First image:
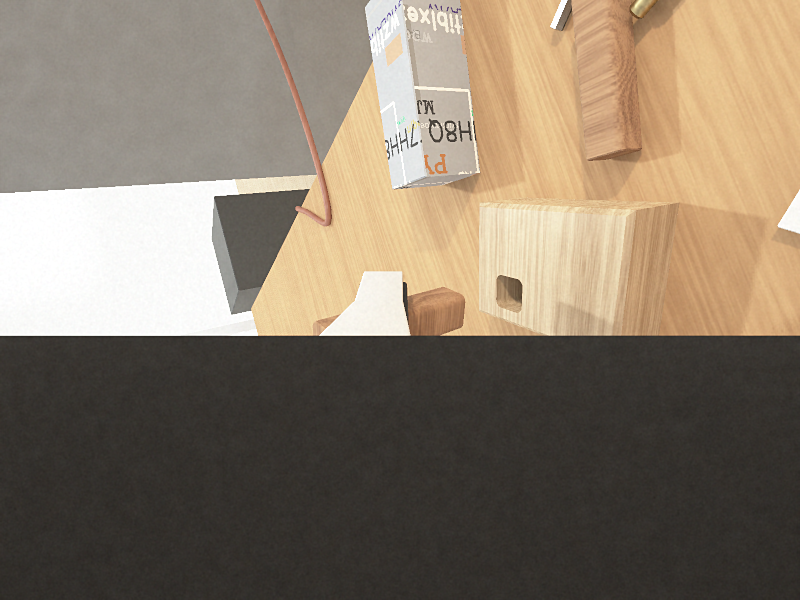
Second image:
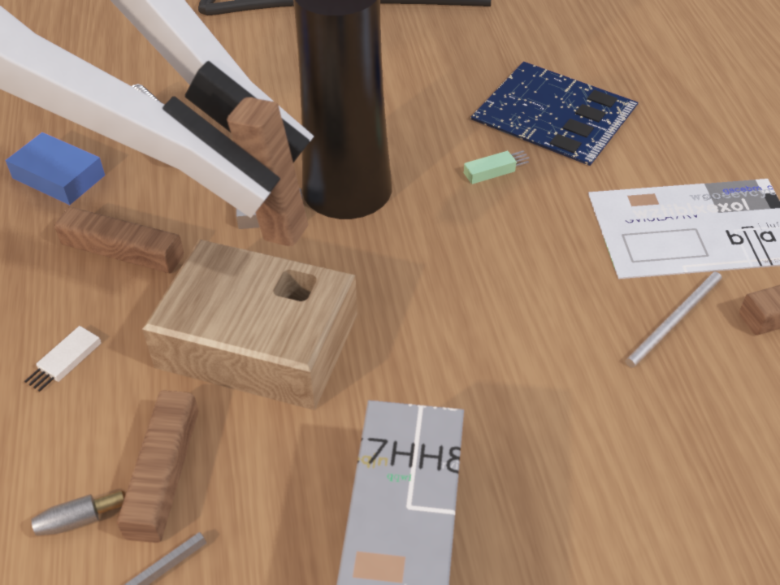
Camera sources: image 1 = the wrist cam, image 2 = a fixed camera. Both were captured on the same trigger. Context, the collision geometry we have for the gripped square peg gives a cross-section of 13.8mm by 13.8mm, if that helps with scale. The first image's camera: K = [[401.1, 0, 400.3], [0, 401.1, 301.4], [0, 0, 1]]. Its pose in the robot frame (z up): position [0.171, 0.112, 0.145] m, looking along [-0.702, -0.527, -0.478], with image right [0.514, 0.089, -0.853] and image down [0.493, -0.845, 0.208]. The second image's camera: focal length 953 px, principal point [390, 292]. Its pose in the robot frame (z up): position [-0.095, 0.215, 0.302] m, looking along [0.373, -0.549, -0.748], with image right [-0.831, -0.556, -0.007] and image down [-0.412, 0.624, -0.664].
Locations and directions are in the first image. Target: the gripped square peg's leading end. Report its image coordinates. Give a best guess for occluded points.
[451, 306]
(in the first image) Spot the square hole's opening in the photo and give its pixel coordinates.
[508, 293]
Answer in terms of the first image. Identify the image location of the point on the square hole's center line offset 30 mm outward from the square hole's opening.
[451, 309]
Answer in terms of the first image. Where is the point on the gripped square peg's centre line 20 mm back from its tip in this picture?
[411, 319]
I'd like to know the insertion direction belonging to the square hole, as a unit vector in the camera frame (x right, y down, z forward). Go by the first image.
[0.85, -0.21, 0.48]
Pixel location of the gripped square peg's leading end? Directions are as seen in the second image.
[285, 231]
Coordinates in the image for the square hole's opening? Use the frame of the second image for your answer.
[295, 285]
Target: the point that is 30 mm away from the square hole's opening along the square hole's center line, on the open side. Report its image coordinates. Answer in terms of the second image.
[288, 230]
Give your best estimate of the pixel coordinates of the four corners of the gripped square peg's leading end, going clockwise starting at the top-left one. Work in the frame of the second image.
[278, 216], [309, 223], [293, 247], [262, 239]
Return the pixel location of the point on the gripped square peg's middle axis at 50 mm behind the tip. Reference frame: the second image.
[255, 121]
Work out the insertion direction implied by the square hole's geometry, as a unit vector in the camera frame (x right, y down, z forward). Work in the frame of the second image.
[0.01, 0.66, 0.75]
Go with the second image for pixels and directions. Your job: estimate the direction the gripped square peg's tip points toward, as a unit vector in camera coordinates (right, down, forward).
[0.12, 0.67, 0.73]
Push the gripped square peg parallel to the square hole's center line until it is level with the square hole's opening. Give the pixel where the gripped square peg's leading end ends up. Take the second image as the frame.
[292, 287]
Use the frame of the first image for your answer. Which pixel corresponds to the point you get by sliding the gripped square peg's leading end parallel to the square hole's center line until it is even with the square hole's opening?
[509, 291]
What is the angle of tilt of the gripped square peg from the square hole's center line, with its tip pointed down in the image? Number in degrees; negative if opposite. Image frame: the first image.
-2
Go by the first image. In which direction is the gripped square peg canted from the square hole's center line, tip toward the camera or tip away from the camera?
Away
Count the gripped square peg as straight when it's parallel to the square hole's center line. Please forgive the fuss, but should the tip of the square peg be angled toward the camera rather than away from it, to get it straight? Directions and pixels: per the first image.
Yes
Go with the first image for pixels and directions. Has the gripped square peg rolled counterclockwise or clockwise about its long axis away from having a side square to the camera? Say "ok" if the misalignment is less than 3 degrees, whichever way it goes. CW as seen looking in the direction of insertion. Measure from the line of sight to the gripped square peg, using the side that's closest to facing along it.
Clockwise
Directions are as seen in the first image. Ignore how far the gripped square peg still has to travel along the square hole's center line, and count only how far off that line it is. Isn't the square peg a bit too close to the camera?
Yes
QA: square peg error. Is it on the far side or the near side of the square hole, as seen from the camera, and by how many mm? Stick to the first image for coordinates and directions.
Near side, 0.9 mm
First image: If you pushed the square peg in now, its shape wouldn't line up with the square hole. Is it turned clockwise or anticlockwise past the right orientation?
It's turned clockwise past it.
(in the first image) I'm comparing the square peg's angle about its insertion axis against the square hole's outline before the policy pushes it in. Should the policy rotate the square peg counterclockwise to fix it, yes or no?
Yes.
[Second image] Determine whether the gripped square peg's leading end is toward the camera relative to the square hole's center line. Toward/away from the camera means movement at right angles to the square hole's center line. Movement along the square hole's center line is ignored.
Yes
